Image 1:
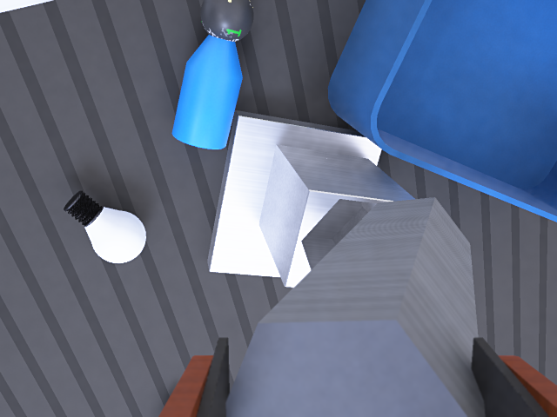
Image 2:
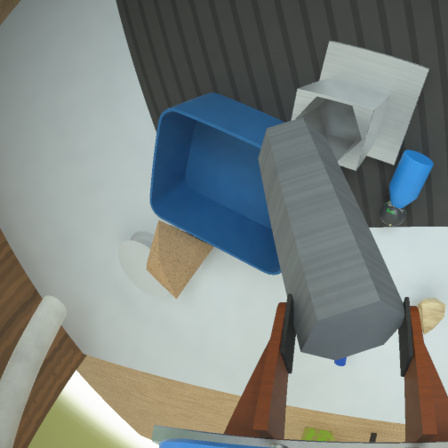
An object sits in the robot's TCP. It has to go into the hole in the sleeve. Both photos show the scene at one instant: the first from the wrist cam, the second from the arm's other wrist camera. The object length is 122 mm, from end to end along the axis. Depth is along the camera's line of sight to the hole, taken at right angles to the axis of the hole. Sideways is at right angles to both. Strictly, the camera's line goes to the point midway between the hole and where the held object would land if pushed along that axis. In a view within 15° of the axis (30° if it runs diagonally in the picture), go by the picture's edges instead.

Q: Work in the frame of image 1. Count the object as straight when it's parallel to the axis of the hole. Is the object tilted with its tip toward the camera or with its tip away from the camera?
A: It's tilted 31° with its tip away from the camera.
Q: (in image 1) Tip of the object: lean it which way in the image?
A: Left
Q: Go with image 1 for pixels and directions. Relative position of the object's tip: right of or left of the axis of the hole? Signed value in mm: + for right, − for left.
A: +16.4
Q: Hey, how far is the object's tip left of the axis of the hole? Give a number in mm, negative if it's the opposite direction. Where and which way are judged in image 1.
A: -16.4
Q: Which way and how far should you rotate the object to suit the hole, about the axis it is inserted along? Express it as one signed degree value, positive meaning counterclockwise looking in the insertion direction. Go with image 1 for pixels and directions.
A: -22°
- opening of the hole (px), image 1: [353, 246]
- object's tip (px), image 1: [411, 247]
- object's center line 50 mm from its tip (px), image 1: [395, 288]
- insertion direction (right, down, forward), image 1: [-0.22, -0.40, 0.89]
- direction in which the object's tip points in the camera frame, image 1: [0.31, -0.16, 0.94]
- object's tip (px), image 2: [291, 147]
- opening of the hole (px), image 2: [327, 129]
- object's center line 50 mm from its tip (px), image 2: [309, 200]
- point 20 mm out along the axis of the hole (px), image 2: [316, 138]
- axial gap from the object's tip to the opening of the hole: 17.9 mm
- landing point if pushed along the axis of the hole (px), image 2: [302, 139]
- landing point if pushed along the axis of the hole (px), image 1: [391, 226]
